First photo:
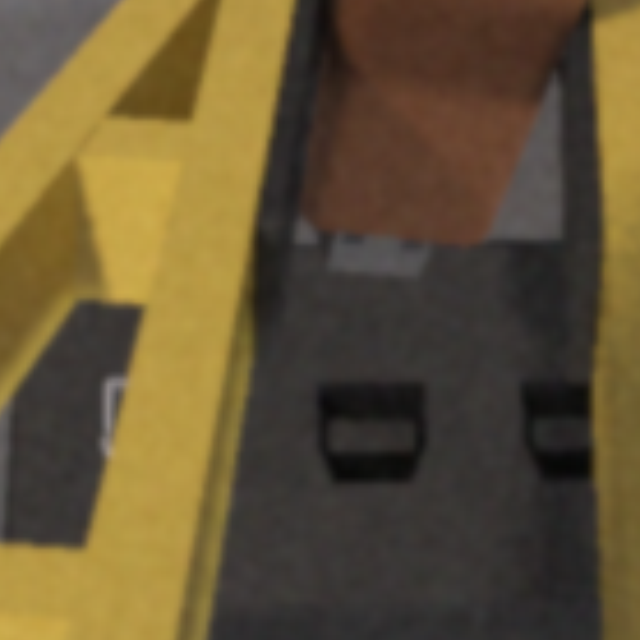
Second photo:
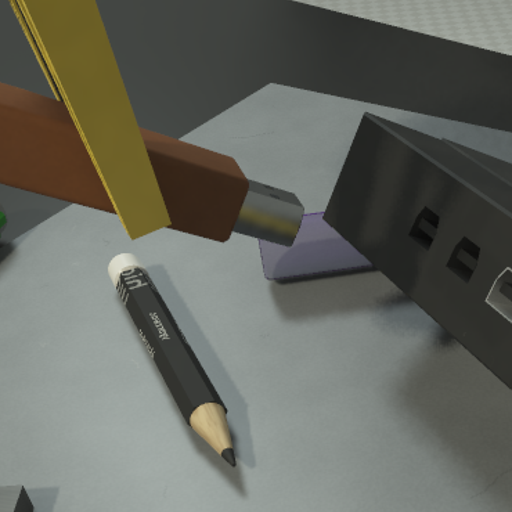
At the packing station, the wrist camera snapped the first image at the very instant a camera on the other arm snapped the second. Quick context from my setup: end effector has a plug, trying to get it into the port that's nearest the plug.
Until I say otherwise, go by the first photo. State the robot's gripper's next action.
Tilt the plug's back end 7 degrees left, pivoting on its tip. Turn it 5 degrees counterclockwise, as seen from its back end. Move the plug 1 mm left and 1 mm to the near side. Then push it straight in.
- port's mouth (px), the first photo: [371, 432]
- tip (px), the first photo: [376, 217]
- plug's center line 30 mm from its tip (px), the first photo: [439, 11]
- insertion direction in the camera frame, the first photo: [0.02, 0.53, 0.85]
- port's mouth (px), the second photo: [464, 258]
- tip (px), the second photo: [292, 219]
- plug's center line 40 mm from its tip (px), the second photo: [62, 151]
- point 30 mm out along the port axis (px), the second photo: [350, 229]
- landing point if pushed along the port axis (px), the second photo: [460, 261]
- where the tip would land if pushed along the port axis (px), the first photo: [381, 418]
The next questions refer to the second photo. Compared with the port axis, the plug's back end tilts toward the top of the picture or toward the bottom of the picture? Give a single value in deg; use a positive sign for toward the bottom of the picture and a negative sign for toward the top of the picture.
-2
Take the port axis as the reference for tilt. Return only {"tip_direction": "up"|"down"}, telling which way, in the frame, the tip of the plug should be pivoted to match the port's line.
{"tip_direction": "up"}
